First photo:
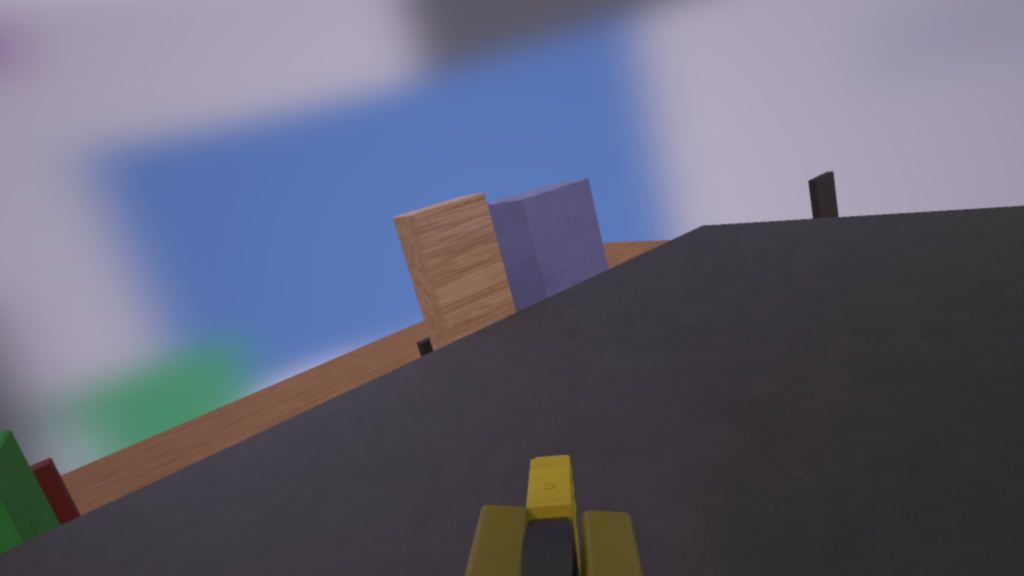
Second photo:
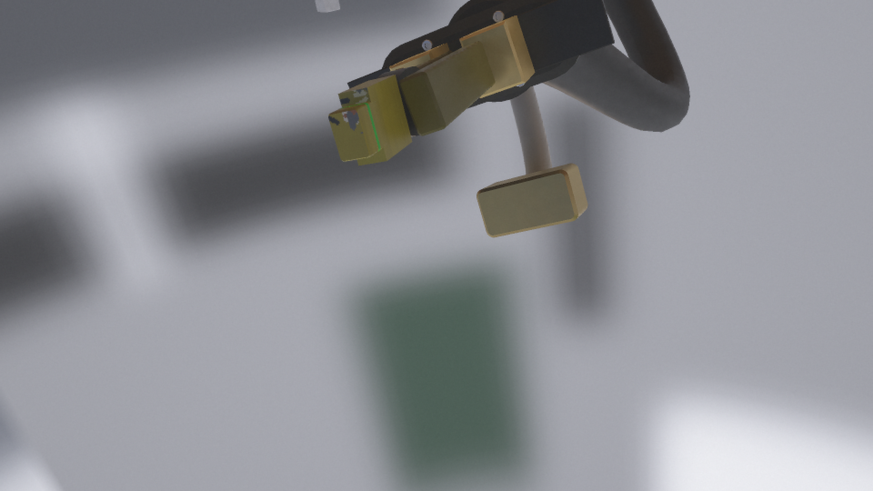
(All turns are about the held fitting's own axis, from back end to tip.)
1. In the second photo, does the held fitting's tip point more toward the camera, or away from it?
toward

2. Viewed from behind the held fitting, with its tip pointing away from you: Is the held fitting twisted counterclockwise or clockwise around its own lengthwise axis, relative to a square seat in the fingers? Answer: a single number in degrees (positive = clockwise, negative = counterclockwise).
-8
